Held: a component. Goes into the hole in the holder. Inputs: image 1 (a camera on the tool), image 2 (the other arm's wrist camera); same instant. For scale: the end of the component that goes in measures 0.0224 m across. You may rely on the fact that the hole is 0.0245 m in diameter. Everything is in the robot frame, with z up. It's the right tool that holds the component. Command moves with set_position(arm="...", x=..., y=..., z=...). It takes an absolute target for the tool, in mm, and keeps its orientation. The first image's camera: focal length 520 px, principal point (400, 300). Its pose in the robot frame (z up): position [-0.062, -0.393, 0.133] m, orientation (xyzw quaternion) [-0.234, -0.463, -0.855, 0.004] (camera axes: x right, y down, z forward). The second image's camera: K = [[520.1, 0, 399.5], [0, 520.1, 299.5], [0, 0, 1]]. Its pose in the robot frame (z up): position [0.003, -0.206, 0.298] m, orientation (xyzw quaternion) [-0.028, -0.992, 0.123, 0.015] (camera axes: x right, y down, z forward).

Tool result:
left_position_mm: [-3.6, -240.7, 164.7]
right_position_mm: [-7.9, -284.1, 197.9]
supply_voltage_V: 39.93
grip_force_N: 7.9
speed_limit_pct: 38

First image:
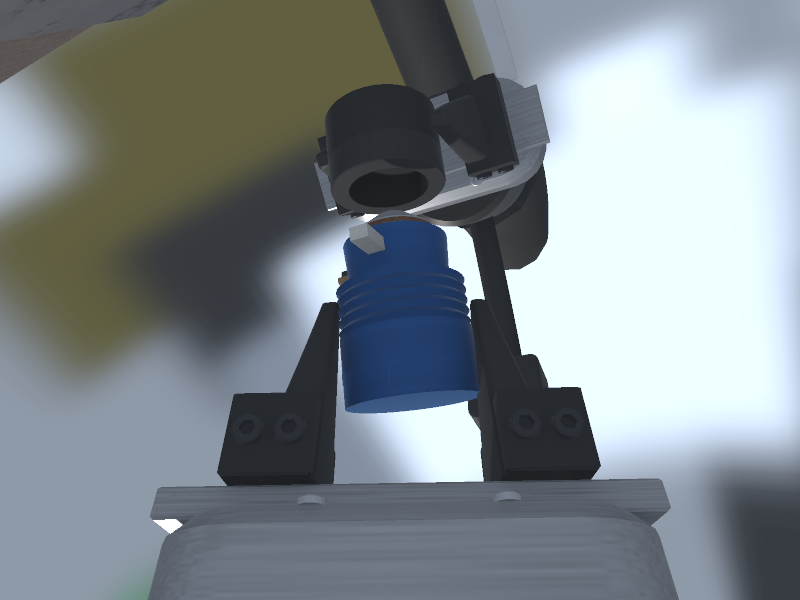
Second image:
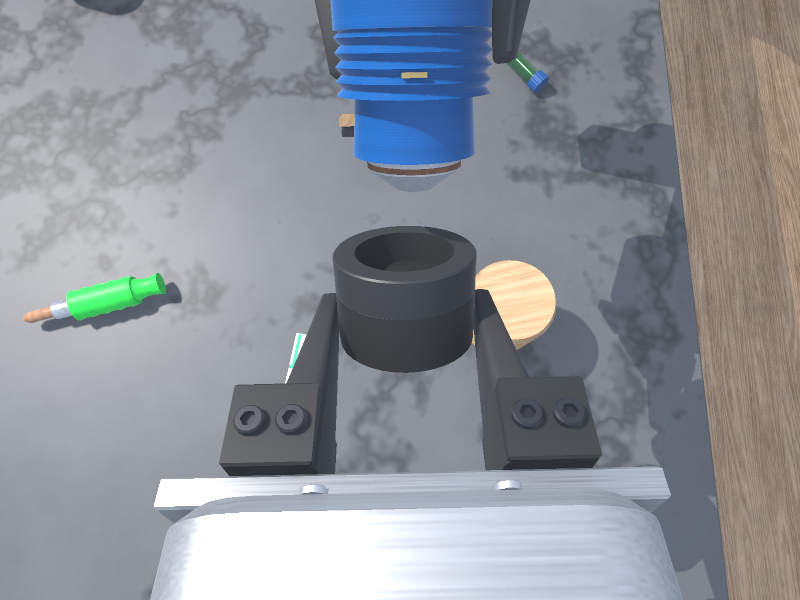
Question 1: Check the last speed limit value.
38%
